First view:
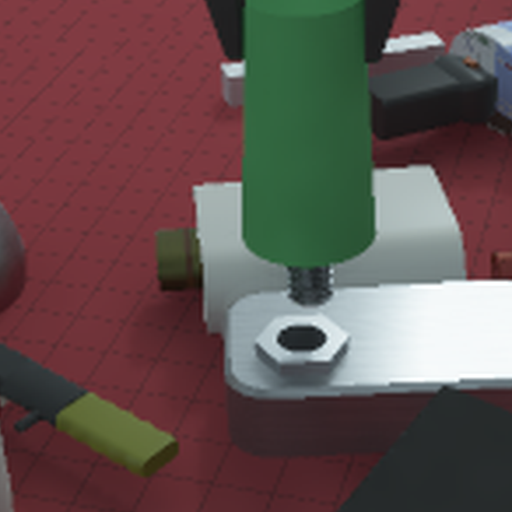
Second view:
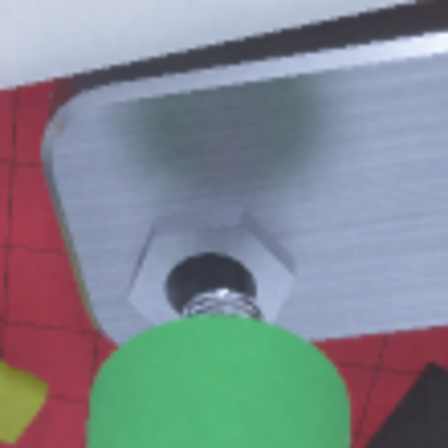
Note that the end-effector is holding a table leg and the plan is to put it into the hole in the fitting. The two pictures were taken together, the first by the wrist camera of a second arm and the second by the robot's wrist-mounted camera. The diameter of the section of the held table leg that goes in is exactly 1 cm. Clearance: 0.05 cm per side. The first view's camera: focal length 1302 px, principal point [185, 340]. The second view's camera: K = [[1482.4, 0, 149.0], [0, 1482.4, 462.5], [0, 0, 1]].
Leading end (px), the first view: [310, 295]
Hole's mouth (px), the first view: [301, 338]
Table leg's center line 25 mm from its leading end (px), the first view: [308, 192]
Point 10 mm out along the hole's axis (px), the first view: [300, 299]
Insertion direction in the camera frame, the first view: [0.07, 0.82, 0.57]
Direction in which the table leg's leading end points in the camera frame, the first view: [0.07, 0.82, 0.57]
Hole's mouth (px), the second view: [210, 289]
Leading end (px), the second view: [222, 322]
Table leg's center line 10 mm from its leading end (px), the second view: [220, 380]
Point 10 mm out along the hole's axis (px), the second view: [208, 344]
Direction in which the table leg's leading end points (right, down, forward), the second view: [0.06, -0.71, 0.70]
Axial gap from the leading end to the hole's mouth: 0.009 m
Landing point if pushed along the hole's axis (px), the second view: [224, 271]
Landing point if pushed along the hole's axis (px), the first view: [310, 331]
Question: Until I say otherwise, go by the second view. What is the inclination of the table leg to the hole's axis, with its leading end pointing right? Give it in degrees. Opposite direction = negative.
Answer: 0
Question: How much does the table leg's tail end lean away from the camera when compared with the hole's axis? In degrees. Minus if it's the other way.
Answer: 0
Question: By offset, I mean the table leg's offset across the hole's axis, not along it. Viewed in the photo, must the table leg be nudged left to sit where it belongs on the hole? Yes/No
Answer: Yes
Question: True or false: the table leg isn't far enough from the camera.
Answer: True
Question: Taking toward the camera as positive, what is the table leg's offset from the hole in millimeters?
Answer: 3 mm
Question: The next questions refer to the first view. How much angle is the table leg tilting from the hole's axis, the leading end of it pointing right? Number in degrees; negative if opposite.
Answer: 0
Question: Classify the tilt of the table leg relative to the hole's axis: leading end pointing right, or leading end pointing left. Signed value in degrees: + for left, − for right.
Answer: 0
